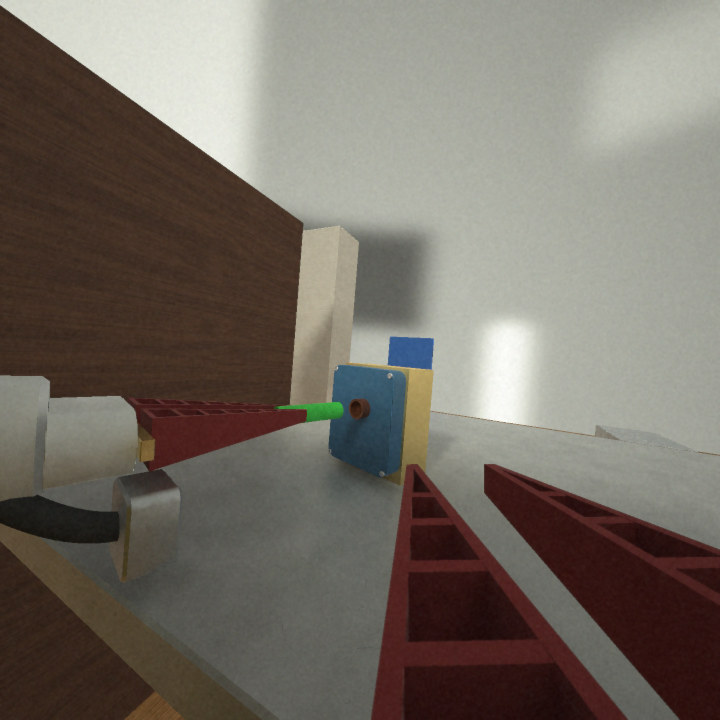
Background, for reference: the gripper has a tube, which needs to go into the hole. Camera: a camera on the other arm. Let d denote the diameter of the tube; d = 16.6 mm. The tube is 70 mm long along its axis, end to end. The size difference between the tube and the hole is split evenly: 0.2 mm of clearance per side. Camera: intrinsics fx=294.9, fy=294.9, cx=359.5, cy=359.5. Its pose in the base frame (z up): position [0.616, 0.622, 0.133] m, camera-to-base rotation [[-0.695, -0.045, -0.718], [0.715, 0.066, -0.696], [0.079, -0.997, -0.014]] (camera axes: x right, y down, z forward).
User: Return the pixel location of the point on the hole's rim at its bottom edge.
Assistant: (356, 417)
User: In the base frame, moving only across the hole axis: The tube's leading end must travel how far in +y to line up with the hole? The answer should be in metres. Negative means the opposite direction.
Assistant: +0.001
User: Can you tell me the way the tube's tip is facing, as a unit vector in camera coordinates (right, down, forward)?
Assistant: [0.69, 0.05, 0.72]
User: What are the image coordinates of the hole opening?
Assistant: (355, 409)
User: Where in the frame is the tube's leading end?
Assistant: (337, 410)
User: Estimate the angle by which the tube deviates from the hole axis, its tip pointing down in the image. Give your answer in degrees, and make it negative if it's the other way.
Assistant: 0
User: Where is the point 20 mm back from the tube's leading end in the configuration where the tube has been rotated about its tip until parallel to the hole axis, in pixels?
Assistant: (322, 411)
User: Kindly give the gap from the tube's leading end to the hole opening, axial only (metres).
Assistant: 0.025
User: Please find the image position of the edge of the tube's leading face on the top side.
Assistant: (337, 401)
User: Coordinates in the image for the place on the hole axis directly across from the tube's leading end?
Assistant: (338, 410)
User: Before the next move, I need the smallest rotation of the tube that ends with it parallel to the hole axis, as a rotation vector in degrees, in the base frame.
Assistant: [0, 0, 0]
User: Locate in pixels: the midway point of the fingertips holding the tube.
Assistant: (298, 412)
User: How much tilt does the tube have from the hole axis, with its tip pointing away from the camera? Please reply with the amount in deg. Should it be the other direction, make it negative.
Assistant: 0
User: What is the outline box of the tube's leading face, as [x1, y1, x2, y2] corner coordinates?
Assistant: [332, 401, 343, 418]
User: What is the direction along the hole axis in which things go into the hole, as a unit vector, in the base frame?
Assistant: [-1.00, 0.00, 0.00]
